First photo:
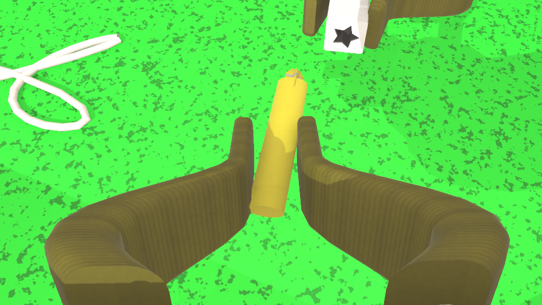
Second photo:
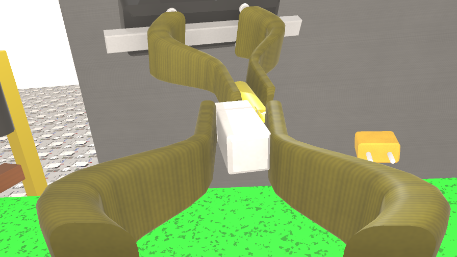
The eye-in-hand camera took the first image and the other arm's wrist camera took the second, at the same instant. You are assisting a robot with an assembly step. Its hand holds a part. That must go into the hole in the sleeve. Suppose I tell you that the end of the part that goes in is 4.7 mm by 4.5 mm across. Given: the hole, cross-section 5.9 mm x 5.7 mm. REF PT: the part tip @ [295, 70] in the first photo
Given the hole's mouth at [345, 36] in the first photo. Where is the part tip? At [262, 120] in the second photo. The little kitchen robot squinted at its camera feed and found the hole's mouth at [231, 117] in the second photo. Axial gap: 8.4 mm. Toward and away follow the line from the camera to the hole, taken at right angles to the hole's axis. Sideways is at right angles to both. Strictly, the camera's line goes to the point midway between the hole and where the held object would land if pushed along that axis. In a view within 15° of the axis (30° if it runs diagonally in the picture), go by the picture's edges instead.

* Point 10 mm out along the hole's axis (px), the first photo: [342, 63]
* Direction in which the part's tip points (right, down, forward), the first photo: [0.17, -0.79, 0.59]
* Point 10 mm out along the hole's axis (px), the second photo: [225, 106]
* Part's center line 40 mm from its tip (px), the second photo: [239, 86]
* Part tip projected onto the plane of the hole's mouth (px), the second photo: [269, 131]
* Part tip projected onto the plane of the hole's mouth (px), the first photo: [300, 49]

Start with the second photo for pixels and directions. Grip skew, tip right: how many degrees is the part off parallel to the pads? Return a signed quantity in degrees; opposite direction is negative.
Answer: -11

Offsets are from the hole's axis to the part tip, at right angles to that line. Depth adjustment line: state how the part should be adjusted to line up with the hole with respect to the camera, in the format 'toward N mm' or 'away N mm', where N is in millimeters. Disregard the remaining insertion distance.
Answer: toward 9.8 mm

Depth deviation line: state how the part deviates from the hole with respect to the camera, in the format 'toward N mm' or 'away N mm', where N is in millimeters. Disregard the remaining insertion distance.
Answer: away 9.8 mm

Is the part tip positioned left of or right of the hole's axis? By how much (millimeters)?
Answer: Right, 7.3 mm

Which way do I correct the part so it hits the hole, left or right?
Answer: left

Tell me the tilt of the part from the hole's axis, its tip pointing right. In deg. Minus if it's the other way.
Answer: 0

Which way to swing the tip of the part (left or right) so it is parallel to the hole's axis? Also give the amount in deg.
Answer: 0°
